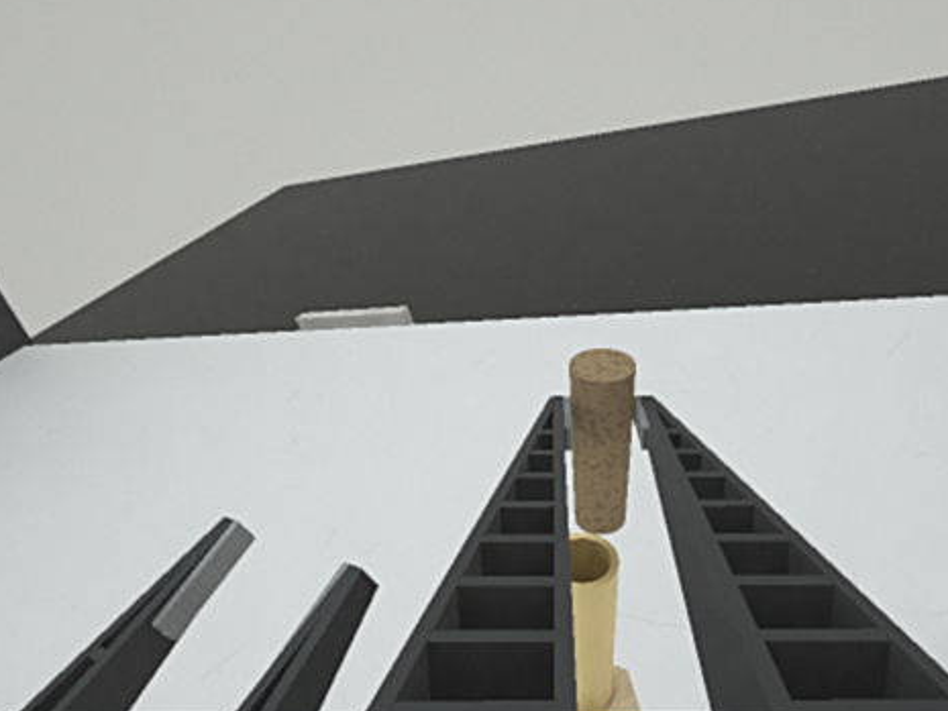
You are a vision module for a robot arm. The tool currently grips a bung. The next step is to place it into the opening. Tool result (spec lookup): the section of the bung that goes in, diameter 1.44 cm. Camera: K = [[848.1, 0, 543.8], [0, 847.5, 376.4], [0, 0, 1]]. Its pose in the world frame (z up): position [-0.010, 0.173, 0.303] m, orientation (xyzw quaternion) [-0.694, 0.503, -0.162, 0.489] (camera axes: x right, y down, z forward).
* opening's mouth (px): (582, 560)
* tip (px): (600, 517)
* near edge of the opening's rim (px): (581, 583)
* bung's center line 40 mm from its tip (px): (602, 384)
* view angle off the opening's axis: 41°
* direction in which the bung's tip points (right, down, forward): [0.02, 0.86, 0.51]
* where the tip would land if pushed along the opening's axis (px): (599, 543)

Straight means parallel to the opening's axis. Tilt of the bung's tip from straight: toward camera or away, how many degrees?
Toward, 6°

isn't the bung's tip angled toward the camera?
yes

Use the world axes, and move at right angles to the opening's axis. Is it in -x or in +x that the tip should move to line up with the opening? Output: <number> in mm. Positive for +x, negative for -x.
-7.2

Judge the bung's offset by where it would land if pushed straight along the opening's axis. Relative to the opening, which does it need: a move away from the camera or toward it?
toward

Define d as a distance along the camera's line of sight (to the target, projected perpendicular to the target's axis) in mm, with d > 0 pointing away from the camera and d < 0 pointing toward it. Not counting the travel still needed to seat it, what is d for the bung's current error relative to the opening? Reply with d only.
6.0

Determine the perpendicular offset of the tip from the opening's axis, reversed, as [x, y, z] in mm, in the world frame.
[-7.2, 1.6, 0.5]

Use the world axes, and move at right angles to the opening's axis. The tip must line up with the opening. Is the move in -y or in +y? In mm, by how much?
+y, 1.6 mm

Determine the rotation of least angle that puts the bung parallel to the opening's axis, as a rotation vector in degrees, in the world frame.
[3, -5, -1]

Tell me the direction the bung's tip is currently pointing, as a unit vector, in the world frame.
[-0.09, 0.23, -0.97]
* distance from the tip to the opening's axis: 7.4 mm
